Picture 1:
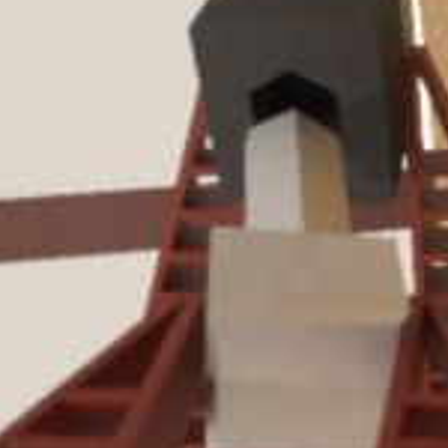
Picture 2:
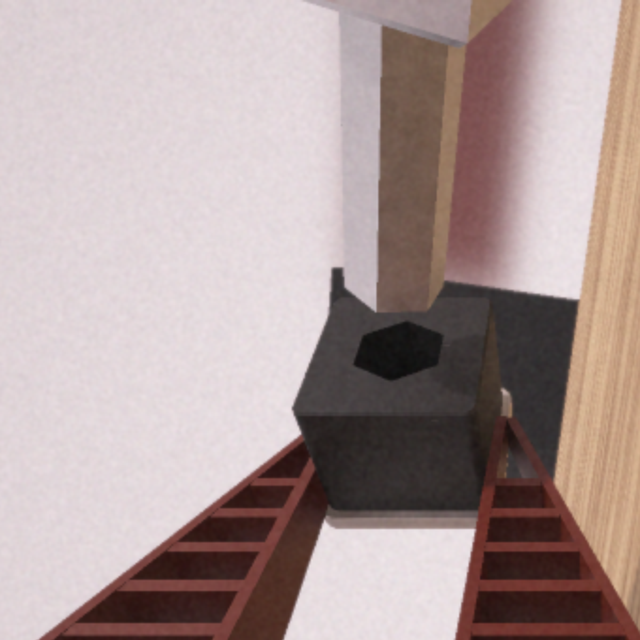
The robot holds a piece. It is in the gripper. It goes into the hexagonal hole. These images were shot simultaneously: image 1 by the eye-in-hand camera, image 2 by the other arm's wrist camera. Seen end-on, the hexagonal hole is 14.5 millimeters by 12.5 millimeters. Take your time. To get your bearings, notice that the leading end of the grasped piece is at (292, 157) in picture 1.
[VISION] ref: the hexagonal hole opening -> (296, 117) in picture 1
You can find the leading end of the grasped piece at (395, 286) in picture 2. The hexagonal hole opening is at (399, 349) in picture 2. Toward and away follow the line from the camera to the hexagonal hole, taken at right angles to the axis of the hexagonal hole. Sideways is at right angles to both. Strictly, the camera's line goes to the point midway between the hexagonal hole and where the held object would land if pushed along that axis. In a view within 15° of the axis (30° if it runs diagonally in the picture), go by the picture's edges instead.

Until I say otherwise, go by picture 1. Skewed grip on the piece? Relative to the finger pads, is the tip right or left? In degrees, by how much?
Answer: 12° left
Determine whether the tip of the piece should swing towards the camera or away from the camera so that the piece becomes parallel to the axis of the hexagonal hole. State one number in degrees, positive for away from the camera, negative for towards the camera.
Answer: -6
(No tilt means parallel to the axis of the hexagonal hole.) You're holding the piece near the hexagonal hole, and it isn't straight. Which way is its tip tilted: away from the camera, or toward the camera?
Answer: away
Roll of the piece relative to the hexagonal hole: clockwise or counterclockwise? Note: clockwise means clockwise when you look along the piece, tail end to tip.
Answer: clockwise
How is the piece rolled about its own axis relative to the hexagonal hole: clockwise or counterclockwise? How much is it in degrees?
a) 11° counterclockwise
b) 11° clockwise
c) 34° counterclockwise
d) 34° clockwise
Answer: b
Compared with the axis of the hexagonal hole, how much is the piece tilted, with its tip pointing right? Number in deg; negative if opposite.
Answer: -10
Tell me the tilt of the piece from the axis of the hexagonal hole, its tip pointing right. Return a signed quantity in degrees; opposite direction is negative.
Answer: -10
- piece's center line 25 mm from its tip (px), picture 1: (297, 252)
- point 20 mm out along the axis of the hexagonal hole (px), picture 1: (267, 187)
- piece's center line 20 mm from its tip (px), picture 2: (400, 147)
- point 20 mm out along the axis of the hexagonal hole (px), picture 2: (371, 230)
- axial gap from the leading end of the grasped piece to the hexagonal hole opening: 11.5 mm
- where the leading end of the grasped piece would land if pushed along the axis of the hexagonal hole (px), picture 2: (409, 350)
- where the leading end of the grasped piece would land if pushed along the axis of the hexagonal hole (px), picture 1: (307, 118)
